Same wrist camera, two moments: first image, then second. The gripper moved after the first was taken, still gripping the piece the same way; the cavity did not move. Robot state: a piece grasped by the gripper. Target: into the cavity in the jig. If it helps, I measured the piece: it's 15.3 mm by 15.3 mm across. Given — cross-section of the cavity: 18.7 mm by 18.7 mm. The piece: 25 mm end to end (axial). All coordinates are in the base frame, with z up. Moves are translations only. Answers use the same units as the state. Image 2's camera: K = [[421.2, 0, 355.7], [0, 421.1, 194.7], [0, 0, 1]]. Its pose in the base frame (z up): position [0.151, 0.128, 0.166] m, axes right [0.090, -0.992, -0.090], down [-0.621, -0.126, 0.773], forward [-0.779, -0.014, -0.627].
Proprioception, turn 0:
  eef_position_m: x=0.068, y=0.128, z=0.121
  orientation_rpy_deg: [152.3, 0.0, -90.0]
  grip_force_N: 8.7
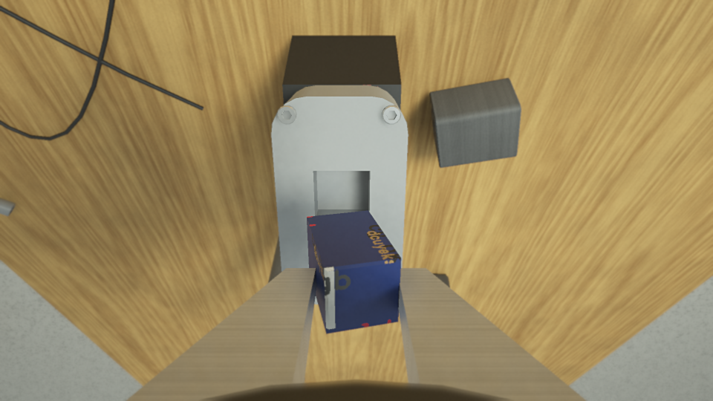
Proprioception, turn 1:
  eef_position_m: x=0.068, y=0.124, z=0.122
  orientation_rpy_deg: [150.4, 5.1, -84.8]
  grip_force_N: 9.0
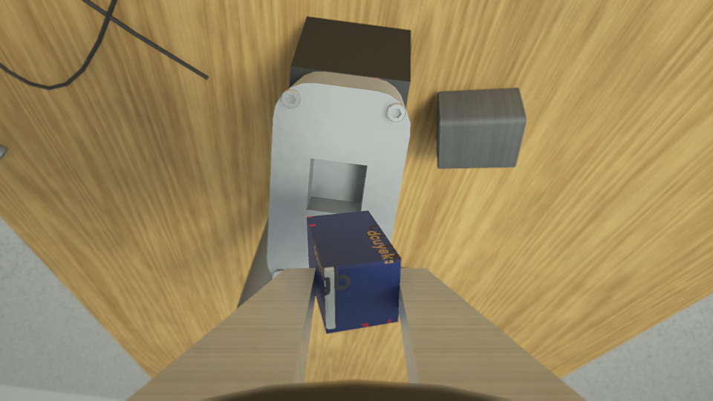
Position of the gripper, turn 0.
x=0.068, y=0.128, z=0.121
